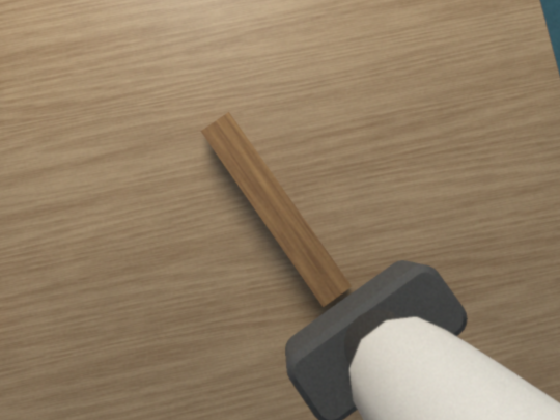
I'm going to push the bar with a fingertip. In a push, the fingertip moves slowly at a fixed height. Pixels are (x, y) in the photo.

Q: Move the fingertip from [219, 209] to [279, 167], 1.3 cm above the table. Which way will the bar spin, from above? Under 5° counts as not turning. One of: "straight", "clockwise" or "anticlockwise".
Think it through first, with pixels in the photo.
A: In the photo, it goes mostly right.
The center of mass is at [275, 208].
The push's line passes above the center of mass.
Pushing right, above the center of mass, turns it clockwise.
Answer: clockwise
